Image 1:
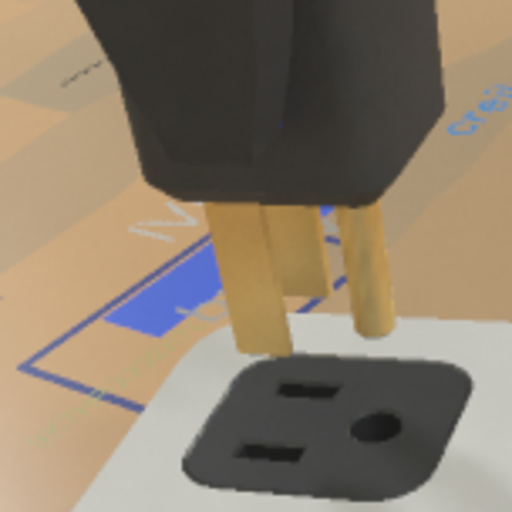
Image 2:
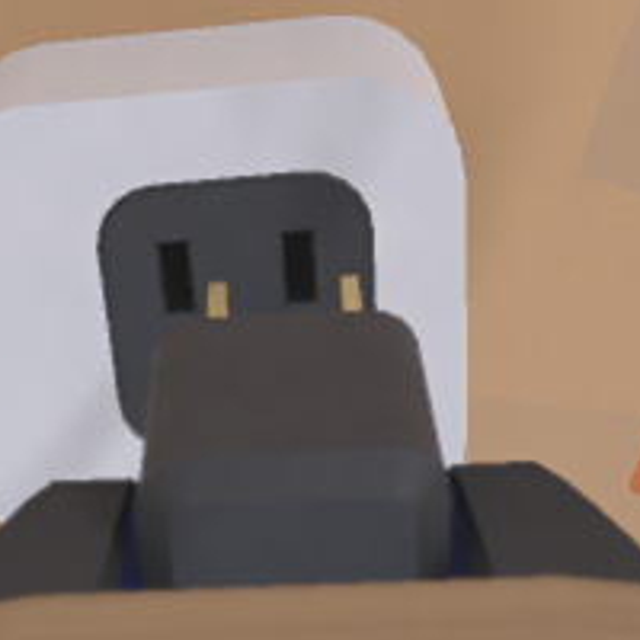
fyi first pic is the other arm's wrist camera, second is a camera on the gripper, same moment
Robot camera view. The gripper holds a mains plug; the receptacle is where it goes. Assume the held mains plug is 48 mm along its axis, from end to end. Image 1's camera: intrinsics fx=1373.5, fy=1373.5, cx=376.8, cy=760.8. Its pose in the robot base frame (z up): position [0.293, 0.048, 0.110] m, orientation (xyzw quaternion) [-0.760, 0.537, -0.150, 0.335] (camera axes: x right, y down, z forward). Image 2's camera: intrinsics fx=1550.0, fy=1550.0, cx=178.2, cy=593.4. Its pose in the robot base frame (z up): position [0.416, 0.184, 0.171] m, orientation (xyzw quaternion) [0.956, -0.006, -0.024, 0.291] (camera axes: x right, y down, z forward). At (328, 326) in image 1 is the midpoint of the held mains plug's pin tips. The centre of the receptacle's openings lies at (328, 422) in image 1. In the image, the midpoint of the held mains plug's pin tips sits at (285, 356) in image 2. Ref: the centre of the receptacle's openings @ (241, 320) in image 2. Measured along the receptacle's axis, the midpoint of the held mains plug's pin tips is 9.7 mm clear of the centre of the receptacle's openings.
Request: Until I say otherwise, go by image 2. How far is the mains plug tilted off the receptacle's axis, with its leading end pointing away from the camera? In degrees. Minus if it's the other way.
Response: 0
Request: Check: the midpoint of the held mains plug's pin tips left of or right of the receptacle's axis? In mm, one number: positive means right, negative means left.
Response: 4.5
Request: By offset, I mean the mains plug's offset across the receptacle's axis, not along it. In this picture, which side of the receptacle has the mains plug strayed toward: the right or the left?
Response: It has strayed toward the right.
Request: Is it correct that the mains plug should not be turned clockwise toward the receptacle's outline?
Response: Yes
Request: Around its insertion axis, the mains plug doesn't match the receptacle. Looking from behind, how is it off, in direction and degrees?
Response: Clockwise by 2°
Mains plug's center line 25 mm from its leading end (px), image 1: (288, 103)
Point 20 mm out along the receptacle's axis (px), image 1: (299, 262)
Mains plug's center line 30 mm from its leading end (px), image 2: (291, 510)
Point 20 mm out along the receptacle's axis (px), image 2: (239, 407)
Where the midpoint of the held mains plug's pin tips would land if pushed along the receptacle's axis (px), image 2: (284, 316)
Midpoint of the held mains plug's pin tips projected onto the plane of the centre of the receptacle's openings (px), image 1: (340, 400)
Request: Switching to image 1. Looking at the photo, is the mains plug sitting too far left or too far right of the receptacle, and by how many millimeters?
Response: Too far right, 1.9 mm
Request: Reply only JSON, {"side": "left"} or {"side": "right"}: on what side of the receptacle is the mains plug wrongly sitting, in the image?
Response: {"side": "right"}
